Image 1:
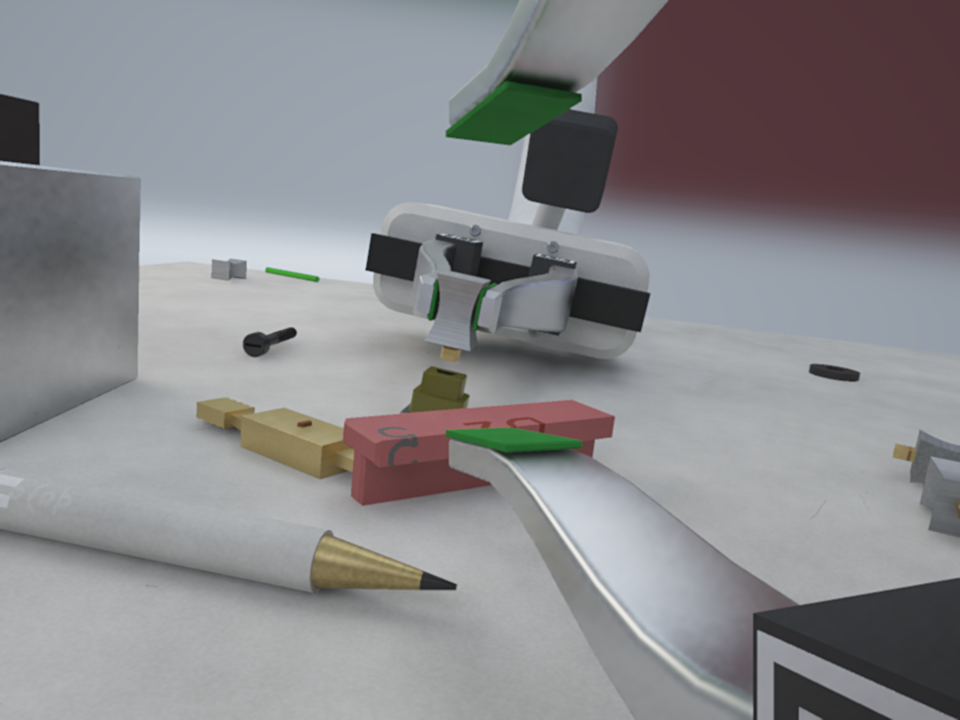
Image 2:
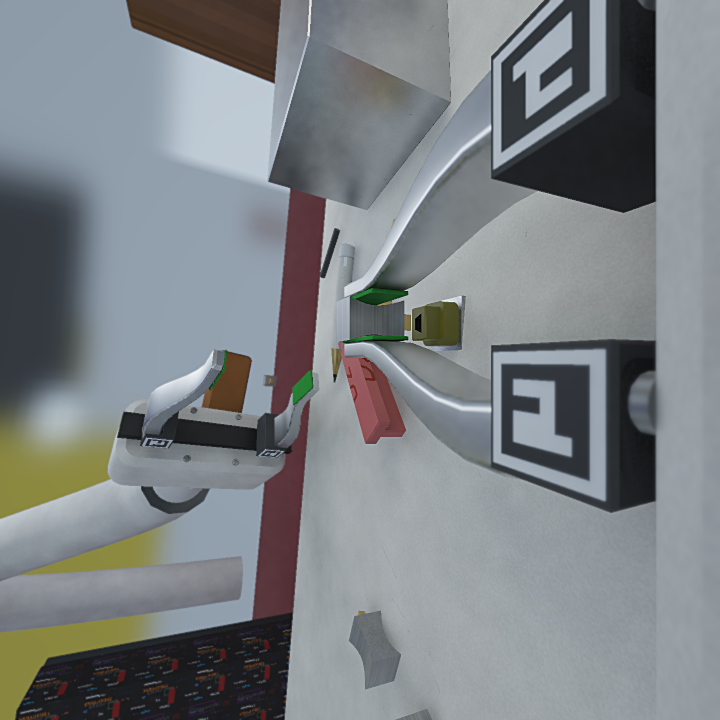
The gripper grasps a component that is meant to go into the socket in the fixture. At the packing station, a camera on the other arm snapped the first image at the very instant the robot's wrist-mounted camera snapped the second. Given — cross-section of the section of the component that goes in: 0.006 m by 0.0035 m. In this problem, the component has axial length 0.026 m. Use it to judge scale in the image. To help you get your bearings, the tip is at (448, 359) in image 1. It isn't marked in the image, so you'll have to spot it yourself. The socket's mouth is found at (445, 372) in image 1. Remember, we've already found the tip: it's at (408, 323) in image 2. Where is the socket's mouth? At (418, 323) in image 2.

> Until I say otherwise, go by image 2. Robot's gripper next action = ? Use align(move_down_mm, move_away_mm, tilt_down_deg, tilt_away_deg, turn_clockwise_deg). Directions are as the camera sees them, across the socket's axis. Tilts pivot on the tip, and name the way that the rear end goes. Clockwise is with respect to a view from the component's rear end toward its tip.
align(0.0, 0.0, 0, 0, 0)
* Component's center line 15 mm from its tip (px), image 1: (457, 312)
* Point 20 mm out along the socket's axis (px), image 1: (458, 309)
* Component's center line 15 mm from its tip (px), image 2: (371, 321)
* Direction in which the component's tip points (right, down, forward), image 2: [0.92, 0.00, 0.40]
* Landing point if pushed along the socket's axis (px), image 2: (418, 323)
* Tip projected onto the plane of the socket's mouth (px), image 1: (445, 372)
